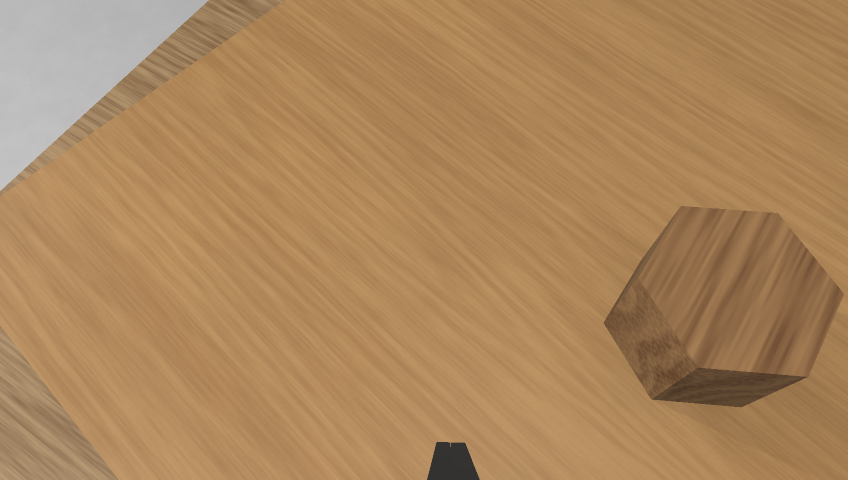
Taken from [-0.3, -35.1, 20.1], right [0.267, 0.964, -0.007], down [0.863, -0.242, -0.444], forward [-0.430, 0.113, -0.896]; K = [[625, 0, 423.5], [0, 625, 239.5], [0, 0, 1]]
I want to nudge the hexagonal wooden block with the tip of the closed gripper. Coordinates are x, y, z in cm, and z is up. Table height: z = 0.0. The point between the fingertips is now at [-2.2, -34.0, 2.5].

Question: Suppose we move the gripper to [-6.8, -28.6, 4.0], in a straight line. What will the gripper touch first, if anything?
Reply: Nothing

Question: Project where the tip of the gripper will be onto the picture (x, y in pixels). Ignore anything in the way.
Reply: [587, 236]

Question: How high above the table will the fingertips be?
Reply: 4.0 cm

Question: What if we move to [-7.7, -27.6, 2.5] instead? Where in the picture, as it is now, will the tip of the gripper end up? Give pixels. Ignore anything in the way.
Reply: [593, 226]
